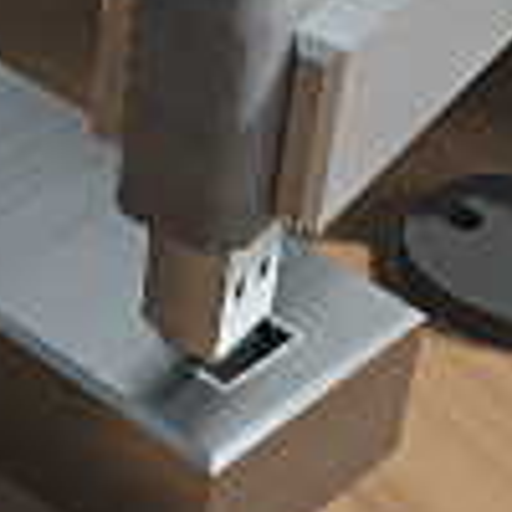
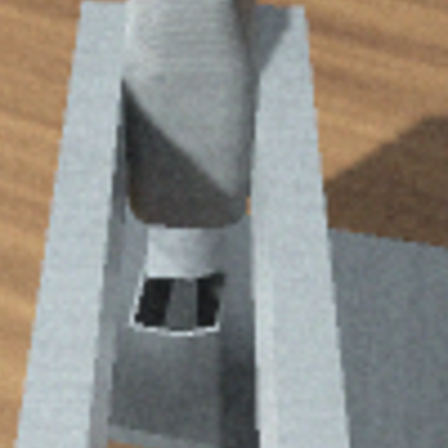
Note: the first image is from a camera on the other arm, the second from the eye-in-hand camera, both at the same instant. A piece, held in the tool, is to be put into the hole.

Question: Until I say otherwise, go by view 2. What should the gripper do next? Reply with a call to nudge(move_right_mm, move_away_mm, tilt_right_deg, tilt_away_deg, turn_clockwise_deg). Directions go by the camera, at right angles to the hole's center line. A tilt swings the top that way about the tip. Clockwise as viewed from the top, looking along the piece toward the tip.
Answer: nudge(-0.5, -3.0, 0, 0, 10)
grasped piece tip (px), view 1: (201, 319)
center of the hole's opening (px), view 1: (222, 337)
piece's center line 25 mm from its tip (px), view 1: (237, 37)
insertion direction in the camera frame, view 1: [-0.07, 0.72, 0.69]
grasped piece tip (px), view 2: (187, 244)
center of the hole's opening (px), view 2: (181, 292)
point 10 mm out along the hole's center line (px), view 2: (182, 229)
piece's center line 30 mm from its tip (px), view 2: (192, 17)
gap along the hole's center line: 3.5 mm
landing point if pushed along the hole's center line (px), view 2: (187, 266)
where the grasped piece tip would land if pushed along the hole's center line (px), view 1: (196, 354)
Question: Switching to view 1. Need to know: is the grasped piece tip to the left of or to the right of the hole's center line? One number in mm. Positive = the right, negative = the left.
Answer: -1.7
